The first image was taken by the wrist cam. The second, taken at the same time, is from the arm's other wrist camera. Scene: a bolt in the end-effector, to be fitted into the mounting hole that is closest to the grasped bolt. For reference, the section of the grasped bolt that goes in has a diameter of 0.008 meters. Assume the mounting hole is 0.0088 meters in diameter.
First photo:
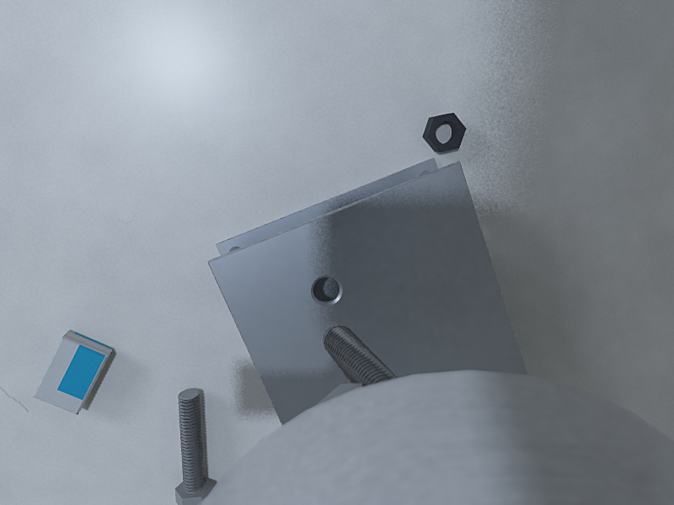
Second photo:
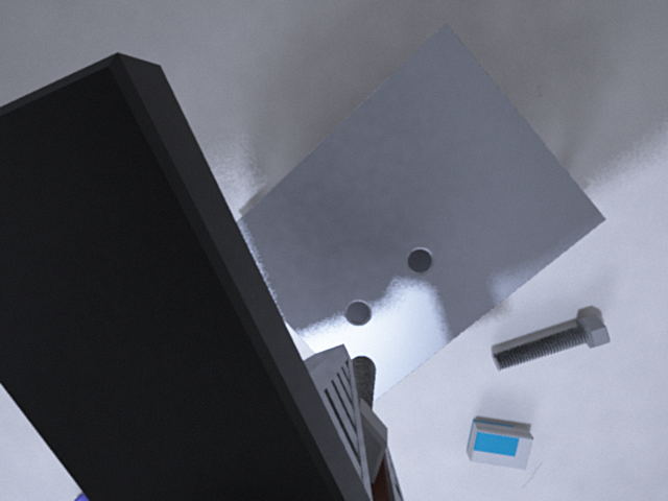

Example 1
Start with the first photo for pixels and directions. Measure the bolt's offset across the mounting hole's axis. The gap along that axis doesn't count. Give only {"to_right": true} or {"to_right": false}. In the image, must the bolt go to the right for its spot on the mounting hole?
{"to_right": true}
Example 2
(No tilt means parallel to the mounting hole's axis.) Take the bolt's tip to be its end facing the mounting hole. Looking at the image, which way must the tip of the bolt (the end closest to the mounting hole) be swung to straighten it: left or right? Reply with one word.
right
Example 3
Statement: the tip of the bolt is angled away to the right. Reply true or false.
false
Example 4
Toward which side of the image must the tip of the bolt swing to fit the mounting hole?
Right
